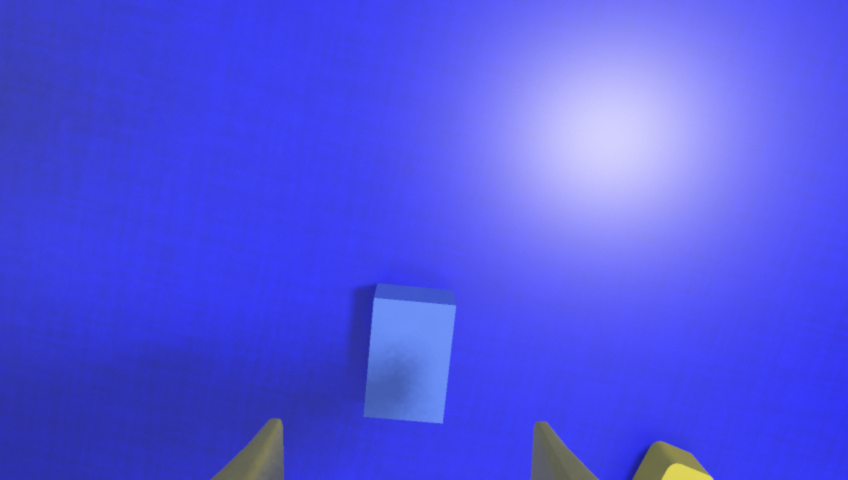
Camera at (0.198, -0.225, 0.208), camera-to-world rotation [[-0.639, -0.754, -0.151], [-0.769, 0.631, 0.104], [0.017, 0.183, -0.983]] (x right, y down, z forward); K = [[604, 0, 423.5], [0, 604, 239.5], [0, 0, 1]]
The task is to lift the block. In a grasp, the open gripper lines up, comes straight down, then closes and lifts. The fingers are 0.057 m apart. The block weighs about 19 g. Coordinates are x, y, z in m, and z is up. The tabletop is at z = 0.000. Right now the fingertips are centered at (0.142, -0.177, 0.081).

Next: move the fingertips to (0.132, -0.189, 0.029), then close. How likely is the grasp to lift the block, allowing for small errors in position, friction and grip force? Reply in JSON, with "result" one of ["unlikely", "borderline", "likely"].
{"result": "unlikely"}
